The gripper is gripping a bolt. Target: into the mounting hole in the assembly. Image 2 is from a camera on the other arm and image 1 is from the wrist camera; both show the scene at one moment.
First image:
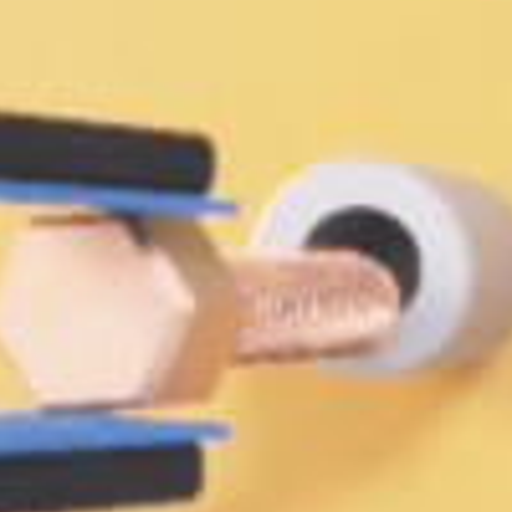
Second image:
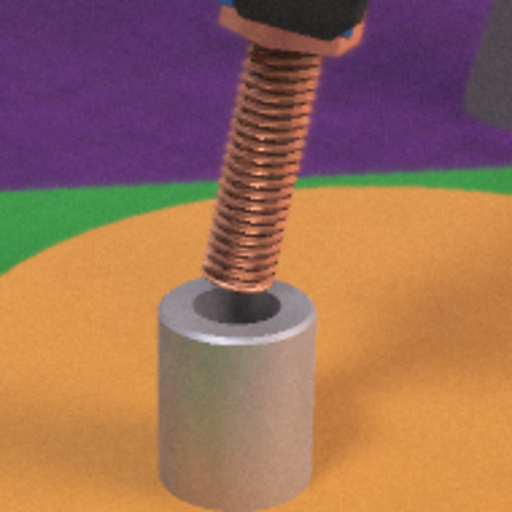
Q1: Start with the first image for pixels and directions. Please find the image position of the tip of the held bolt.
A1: [351, 305]
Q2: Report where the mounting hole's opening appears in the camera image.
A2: [360, 266]
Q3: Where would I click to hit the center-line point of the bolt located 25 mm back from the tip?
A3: [92, 312]
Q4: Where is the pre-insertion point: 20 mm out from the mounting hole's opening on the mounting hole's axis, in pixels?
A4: [237, 262]
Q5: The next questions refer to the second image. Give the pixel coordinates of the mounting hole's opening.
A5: [236, 305]
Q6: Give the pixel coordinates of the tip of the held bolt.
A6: [236, 278]
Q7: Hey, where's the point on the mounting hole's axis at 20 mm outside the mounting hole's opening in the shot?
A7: [240, 59]
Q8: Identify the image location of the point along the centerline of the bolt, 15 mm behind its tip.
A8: [274, 99]
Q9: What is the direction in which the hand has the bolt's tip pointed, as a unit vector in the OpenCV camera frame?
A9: [-0.15, 0.89, 0.42]
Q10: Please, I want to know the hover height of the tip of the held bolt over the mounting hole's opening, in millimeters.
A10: 1.3 mm
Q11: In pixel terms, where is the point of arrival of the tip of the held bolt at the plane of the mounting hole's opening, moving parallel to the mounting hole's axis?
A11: [236, 293]
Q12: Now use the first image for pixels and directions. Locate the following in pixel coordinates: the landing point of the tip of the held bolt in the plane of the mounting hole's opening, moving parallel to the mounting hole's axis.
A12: [358, 305]
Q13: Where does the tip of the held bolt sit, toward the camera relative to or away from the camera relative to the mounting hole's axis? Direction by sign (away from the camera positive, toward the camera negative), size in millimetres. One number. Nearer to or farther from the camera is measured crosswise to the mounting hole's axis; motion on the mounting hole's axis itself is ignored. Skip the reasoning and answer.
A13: 0.1
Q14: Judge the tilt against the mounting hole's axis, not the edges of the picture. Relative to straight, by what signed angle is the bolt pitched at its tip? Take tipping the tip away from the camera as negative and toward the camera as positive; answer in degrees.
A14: +10.4°
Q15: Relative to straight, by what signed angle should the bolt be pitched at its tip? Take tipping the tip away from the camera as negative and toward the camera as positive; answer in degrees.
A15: -10.4°
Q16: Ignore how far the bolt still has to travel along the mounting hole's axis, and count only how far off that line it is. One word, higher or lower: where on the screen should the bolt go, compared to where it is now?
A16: higher
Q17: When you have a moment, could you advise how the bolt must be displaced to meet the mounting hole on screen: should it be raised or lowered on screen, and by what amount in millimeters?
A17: Raised, 2.2 mm
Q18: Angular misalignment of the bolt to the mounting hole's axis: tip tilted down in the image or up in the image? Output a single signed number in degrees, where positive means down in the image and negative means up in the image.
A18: -0.7
